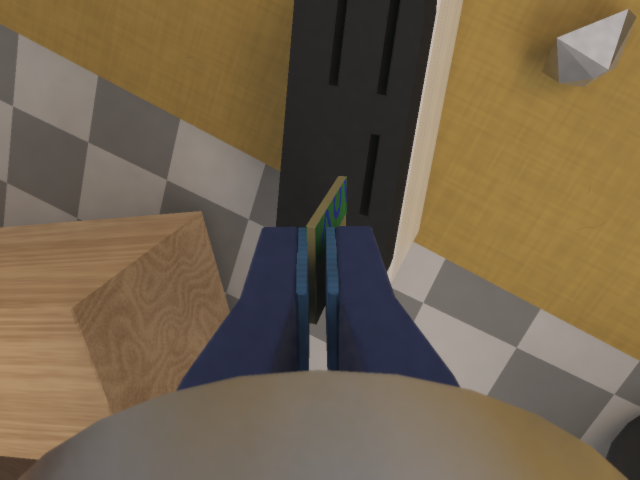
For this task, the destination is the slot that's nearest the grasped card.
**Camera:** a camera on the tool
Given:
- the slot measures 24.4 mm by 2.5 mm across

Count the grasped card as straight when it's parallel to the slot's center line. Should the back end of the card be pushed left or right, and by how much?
Left, 5°
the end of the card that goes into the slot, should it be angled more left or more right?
right
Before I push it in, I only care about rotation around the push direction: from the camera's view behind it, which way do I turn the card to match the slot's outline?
Clockwise
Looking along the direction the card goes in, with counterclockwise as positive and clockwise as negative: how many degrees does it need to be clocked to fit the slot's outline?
-6°
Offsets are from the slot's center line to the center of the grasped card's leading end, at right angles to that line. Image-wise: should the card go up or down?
Up
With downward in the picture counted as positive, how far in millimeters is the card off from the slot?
+5.2 mm
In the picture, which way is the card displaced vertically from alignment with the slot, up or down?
Down
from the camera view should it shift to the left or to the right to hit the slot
to the right
